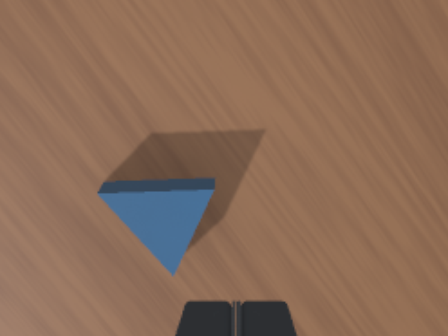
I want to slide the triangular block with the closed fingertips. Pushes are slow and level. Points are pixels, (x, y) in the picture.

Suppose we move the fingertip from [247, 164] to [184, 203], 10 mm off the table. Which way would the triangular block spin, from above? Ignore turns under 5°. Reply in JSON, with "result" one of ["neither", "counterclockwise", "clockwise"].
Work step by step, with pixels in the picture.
In the picture, it goes mostly left.
The center of mass is at [163, 213].
The push's line passes through the center of mass.
Pushing left, through the center of mass, slides it with almost no turn.
Answer: {"result": "neither"}
